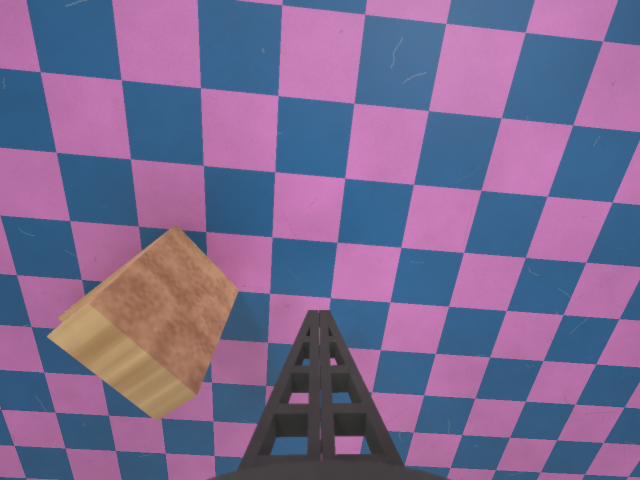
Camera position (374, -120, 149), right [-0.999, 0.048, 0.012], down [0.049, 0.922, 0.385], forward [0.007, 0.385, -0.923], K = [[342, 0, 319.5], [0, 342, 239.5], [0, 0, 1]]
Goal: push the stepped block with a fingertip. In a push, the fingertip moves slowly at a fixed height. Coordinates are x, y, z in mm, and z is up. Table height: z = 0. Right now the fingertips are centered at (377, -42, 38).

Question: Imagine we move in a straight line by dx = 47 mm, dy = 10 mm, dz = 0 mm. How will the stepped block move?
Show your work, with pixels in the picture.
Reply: The push goes from (318, 317) to (202, 344).
In the picture, it goes mostly left.
The center of mass is at (156, 309). Projected to the push's height, it's at (141, 330).
The push's line passes below the center of mass.
Pushing left, below the center of mass, turns it clockwise.
Answer: It slides, and turns clockwise by about 15° (seen from above).

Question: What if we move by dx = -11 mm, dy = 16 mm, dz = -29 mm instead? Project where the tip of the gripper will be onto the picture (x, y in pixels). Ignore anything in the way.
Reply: (343, 307)

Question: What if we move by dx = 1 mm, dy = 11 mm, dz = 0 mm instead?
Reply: (317, 341)

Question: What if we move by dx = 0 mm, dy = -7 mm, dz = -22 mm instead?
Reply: (317, 274)

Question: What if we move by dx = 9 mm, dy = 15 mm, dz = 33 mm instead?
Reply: (294, 419)

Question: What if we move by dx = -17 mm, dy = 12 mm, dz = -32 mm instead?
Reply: (353, 295)

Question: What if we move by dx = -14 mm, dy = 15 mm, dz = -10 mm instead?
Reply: (352, 330)
